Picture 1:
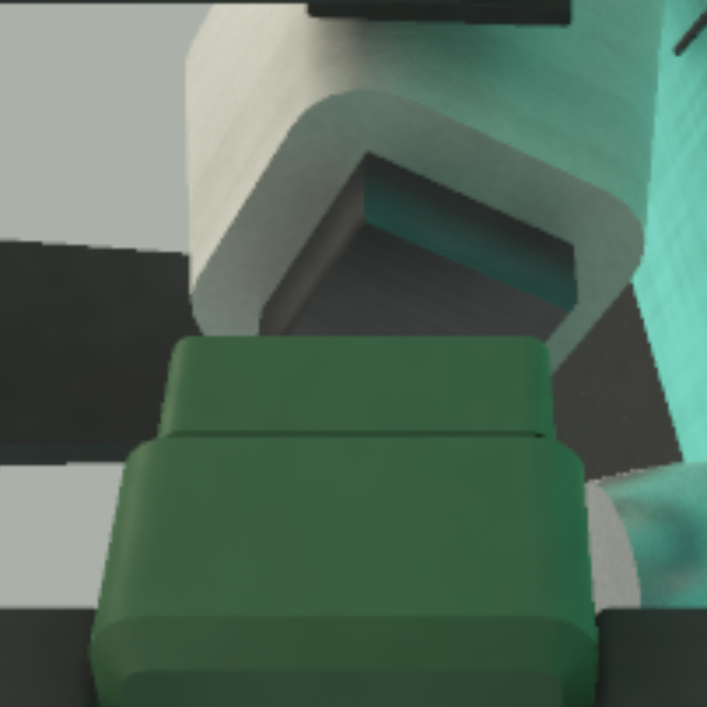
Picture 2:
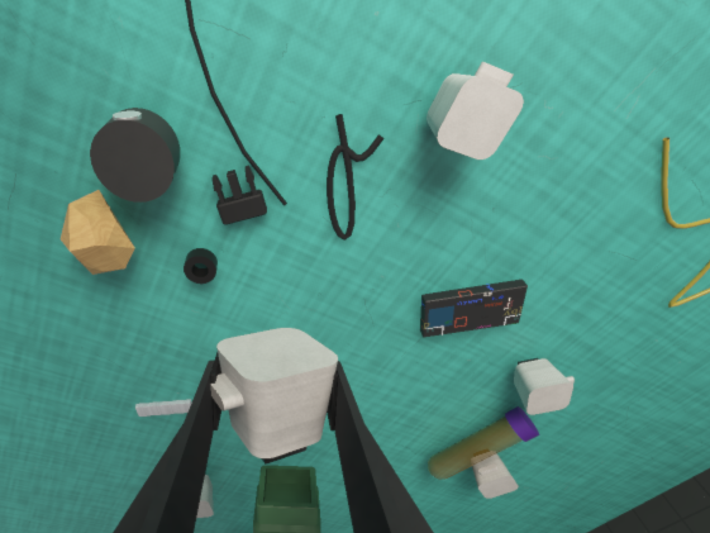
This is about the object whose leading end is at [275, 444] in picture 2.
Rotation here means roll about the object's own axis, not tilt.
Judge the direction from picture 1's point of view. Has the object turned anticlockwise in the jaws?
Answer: no
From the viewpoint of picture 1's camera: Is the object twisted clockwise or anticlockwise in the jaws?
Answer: clockwise
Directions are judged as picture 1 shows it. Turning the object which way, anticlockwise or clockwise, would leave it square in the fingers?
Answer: anticlockwise
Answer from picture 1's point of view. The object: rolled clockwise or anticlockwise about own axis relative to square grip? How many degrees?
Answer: clockwise, 27°
